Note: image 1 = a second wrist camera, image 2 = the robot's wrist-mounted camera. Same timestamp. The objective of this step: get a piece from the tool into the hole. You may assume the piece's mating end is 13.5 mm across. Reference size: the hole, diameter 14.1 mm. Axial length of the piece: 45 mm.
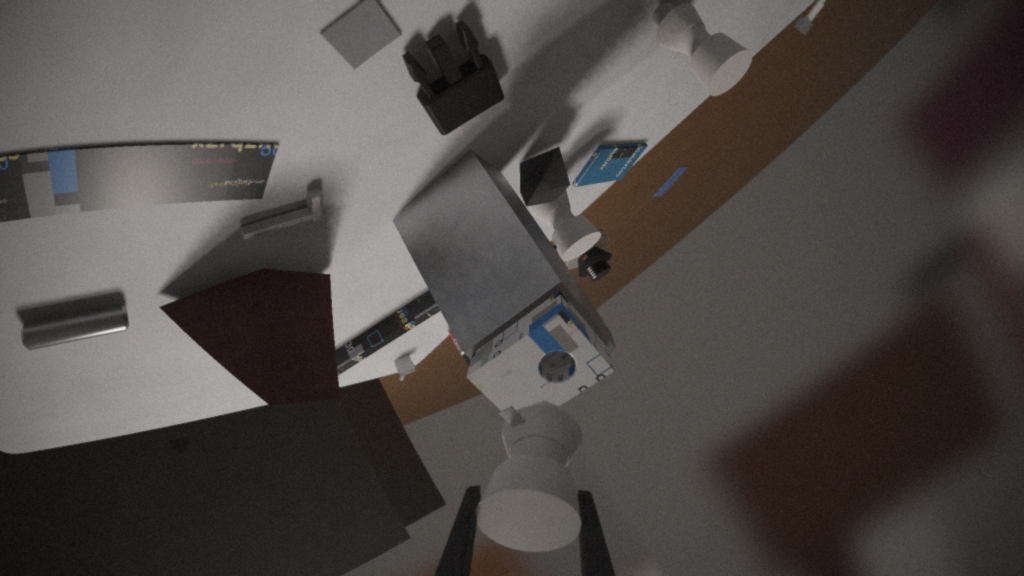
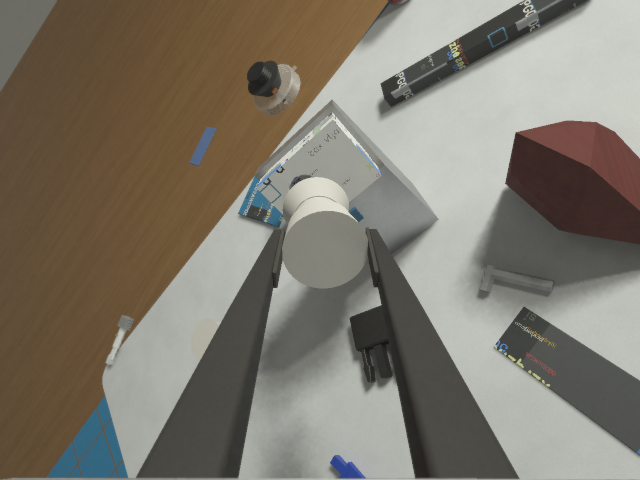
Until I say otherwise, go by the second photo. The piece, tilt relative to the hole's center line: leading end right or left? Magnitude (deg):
left, 6°

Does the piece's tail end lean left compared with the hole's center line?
no

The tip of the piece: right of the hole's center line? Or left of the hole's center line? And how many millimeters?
right, 4.4 mm

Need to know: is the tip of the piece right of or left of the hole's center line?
right

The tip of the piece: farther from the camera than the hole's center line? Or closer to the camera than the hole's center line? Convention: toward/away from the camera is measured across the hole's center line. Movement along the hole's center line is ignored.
closer

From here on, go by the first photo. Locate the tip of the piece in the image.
(544, 416)

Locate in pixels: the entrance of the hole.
(557, 367)

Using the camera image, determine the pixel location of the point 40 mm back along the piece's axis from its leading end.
(530, 507)

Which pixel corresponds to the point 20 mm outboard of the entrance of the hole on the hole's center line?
(559, 398)

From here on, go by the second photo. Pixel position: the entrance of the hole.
(304, 190)

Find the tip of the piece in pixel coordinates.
(314, 199)

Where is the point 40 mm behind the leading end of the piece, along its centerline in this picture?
(323, 243)

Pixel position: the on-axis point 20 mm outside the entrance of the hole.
(302, 206)

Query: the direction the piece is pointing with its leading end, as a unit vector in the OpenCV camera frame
[-0.09, -0.44, 0.89]

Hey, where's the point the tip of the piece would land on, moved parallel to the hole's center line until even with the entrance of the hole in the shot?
(315, 180)

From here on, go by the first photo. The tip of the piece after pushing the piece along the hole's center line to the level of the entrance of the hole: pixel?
(543, 376)

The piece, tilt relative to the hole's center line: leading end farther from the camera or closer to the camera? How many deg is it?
farther, 1°
